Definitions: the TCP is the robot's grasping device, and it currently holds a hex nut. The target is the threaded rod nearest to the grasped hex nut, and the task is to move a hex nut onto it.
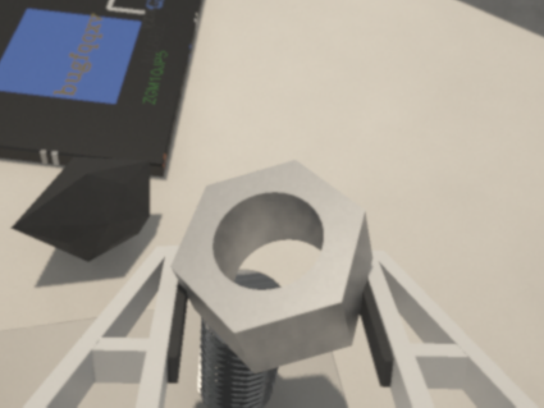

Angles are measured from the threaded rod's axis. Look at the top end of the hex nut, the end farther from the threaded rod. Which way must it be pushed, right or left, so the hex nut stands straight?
Right

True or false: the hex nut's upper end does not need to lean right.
false

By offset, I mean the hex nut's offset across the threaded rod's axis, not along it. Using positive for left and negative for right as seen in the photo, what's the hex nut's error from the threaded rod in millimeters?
-5.4 mm

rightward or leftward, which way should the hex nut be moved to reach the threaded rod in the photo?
leftward

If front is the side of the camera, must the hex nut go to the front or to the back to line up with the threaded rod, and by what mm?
To the back, 2.2 mm.

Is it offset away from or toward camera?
Toward

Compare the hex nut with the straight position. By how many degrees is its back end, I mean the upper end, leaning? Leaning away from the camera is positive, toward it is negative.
-3°
